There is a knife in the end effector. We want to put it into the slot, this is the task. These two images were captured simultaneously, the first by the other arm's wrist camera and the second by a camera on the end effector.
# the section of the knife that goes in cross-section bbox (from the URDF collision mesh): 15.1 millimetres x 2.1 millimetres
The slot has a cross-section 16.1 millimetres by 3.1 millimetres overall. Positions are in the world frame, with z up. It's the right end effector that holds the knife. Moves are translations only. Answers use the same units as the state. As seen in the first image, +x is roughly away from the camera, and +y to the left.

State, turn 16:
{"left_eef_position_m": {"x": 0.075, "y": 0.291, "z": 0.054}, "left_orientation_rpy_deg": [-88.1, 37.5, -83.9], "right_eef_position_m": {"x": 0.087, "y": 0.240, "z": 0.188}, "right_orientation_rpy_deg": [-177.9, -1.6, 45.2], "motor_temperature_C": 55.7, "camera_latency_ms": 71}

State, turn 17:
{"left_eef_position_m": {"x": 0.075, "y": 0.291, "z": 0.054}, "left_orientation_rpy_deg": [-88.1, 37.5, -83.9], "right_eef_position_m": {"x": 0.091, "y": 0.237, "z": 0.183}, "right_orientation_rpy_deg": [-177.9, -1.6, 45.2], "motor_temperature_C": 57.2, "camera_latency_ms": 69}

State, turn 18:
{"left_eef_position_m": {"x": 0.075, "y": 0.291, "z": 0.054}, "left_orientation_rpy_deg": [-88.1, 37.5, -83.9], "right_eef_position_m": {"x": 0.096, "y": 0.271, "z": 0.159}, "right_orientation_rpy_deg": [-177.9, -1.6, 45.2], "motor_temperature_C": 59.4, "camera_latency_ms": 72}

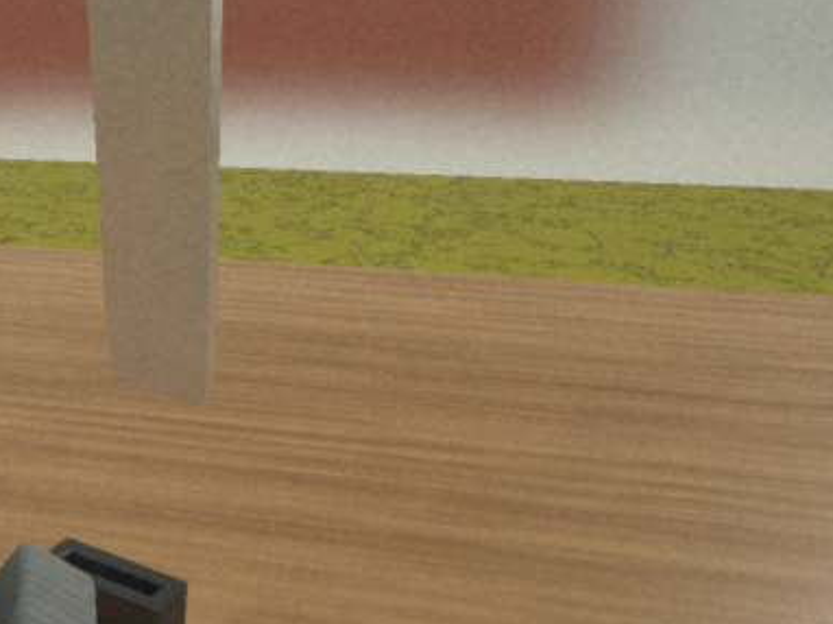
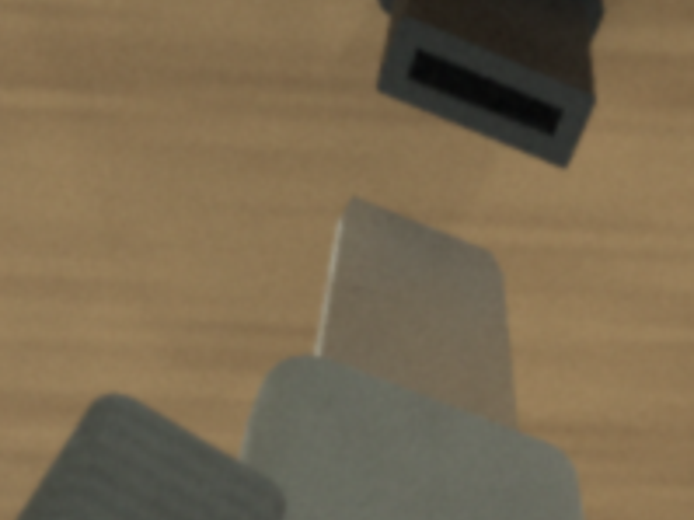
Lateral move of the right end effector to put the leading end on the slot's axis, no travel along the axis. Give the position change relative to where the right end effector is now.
{"x": -0.004, "y": 0.006, "z": 0.000}
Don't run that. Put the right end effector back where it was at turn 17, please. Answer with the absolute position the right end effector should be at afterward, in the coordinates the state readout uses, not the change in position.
{"x": 0.091, "y": 0.237, "z": 0.183}
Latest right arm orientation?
[-177.9, -1.6, 45.2]
